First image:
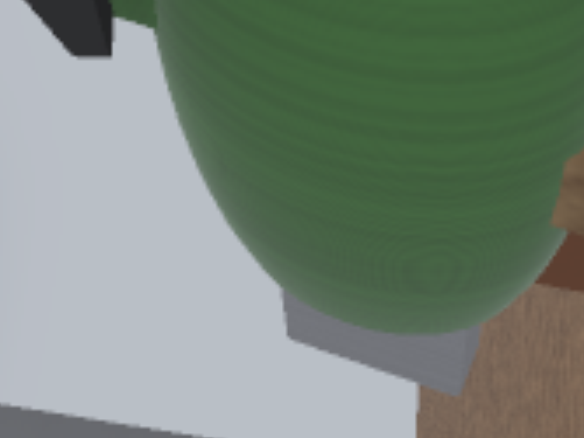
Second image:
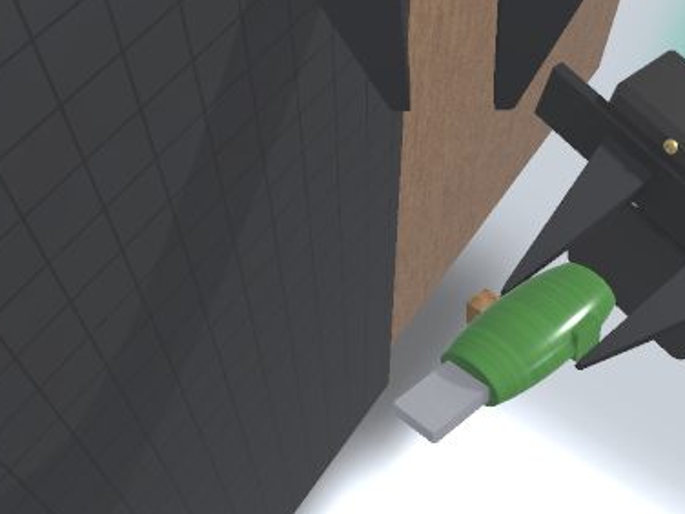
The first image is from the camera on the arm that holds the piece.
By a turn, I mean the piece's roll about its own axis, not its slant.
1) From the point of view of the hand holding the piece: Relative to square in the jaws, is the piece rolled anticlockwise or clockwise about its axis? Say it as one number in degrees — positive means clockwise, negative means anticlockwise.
21

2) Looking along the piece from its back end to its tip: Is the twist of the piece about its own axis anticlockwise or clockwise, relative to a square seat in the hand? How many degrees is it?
21° clockwise

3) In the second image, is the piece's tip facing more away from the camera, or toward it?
Toward
